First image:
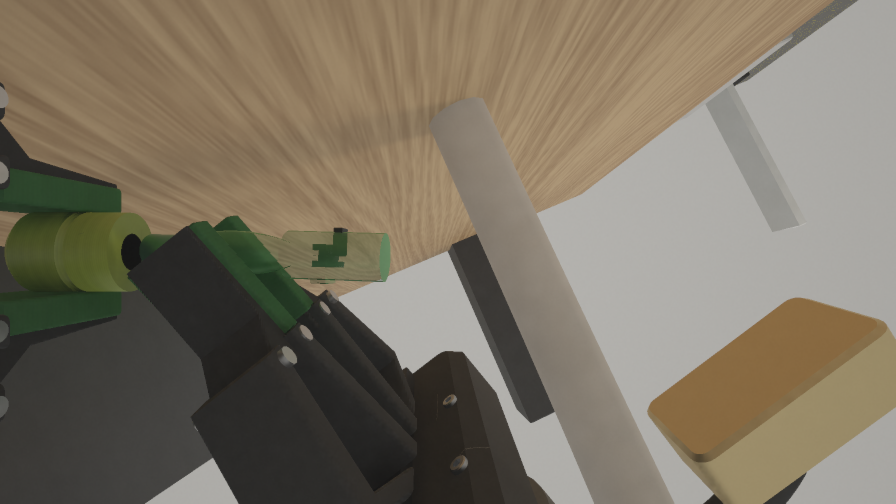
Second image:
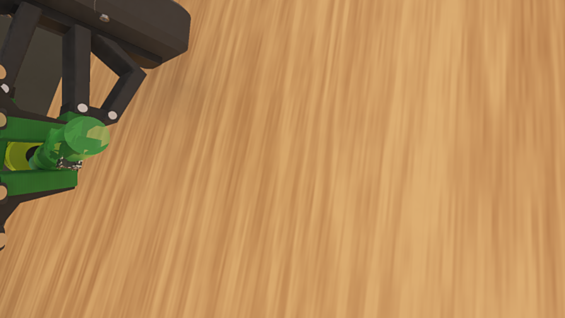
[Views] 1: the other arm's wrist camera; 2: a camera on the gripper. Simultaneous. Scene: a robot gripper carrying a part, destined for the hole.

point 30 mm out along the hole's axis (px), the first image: (251, 252)
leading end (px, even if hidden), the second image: (40, 163)
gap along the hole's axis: 2.9 mm
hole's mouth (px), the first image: (132, 252)
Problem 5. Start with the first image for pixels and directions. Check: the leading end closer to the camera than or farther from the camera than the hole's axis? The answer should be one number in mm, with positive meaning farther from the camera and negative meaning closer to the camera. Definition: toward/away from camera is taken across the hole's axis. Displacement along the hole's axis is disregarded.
3.2
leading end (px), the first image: (151, 250)
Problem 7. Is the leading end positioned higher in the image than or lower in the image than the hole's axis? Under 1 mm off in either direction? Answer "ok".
ok
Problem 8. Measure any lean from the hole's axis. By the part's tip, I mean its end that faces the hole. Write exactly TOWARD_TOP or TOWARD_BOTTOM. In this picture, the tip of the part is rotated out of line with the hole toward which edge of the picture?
TOWARD_TOP
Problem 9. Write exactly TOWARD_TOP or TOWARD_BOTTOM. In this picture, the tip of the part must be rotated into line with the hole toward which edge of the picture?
TOWARD_BOTTOM
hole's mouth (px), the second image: (39, 155)
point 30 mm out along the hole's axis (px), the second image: (56, 158)
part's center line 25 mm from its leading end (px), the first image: (239, 252)
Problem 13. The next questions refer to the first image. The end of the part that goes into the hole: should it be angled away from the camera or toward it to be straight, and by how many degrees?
Toward the camera, 11°
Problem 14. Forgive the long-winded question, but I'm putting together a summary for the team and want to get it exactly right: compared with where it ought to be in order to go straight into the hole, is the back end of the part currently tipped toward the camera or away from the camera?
Toward
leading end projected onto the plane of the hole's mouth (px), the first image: (139, 250)
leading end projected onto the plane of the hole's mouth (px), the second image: (39, 162)
